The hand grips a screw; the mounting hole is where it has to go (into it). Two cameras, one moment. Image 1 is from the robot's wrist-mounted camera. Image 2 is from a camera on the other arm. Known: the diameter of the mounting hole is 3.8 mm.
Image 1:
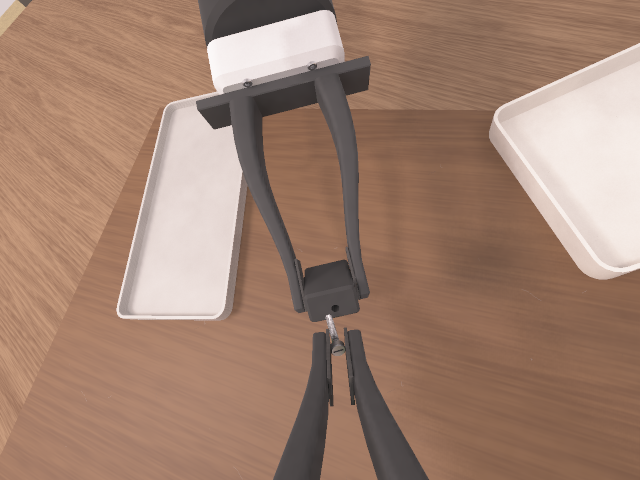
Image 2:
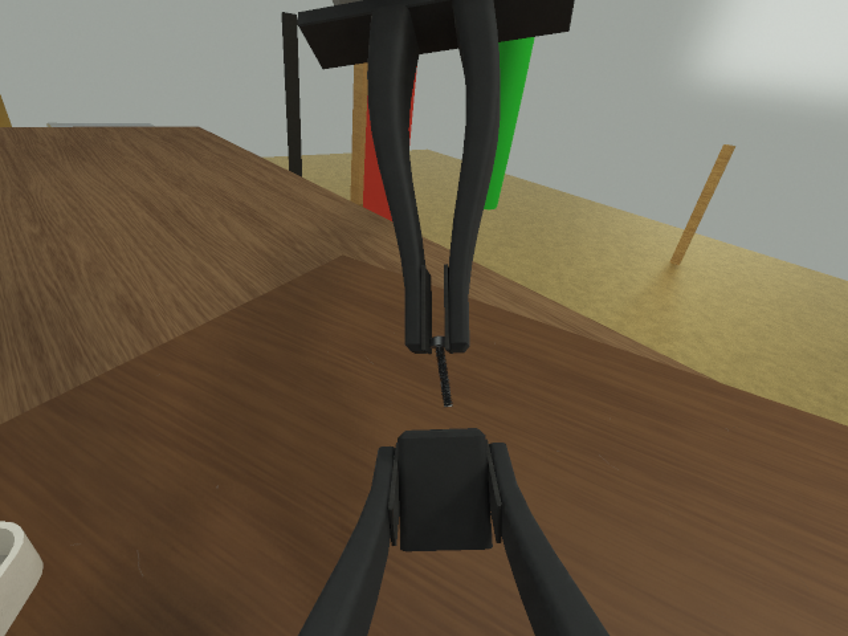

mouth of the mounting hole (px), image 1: (335, 308)
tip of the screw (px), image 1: (328, 317)
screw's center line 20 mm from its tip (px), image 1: (338, 349)
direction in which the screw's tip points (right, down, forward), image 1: [-0.15, -0.39, 0.91]
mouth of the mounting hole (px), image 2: (437, 430)
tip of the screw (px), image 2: (448, 406)
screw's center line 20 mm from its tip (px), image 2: (438, 340)
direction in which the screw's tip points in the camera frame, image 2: [0.13, 0.95, -0.28]
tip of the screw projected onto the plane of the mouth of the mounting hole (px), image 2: (449, 429)
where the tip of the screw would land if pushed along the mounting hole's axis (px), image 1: (327, 308)

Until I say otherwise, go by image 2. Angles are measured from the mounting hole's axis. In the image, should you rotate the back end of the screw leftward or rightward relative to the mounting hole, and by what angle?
Rightward, 6°

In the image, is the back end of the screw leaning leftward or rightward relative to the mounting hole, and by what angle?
Leftward, 6°

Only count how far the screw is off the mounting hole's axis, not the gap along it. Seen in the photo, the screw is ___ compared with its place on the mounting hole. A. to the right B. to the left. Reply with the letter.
A

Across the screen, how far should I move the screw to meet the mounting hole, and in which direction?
3.4 mm to the left

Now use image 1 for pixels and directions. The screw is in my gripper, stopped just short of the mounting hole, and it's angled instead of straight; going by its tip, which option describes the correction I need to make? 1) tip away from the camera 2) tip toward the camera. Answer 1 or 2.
1

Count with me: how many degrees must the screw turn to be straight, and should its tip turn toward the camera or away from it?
4 degrees, away from the camera.
